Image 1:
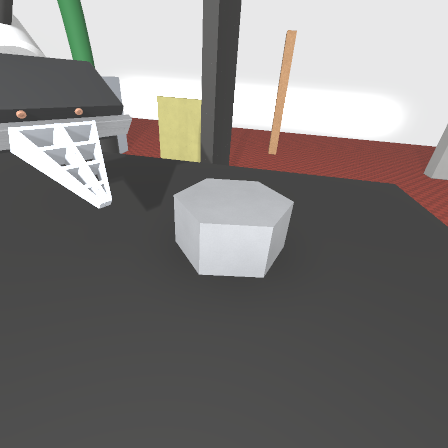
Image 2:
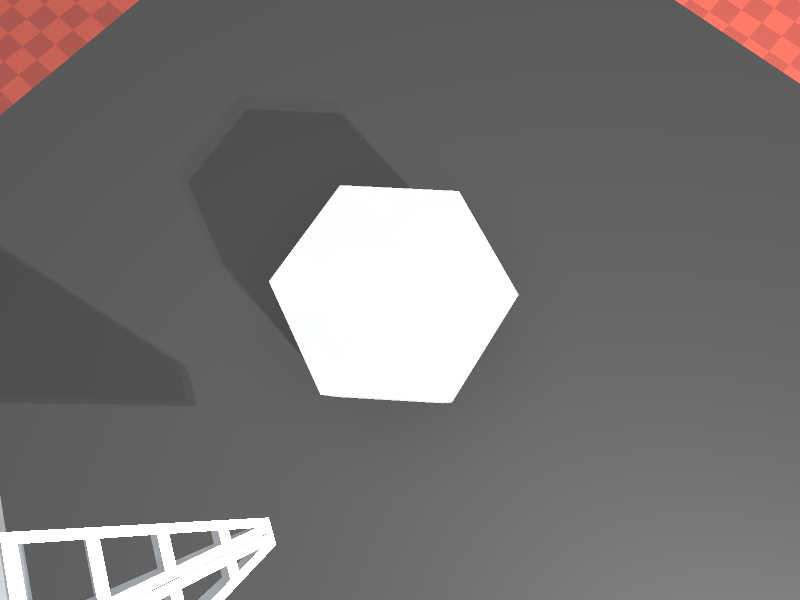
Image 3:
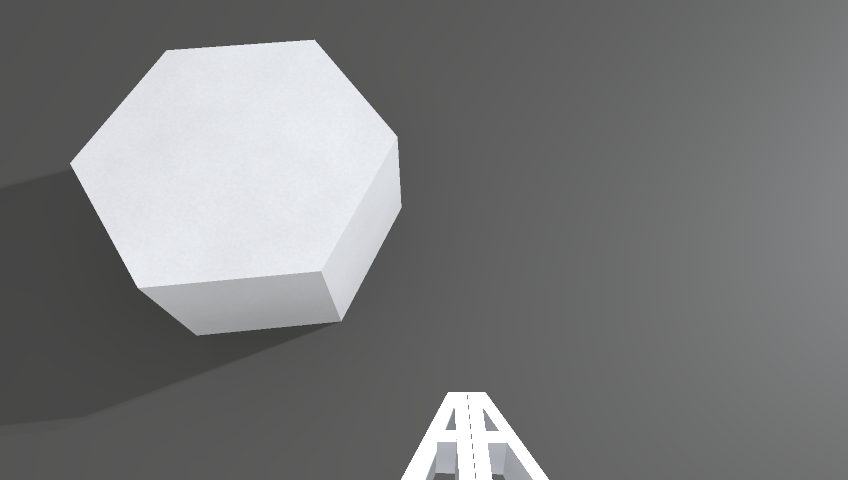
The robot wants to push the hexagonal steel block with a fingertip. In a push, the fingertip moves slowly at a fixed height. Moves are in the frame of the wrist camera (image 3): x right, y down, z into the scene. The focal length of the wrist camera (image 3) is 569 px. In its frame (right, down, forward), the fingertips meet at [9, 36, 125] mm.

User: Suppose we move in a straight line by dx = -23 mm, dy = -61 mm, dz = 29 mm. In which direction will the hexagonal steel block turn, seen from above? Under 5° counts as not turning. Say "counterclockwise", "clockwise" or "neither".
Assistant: counterclockwise
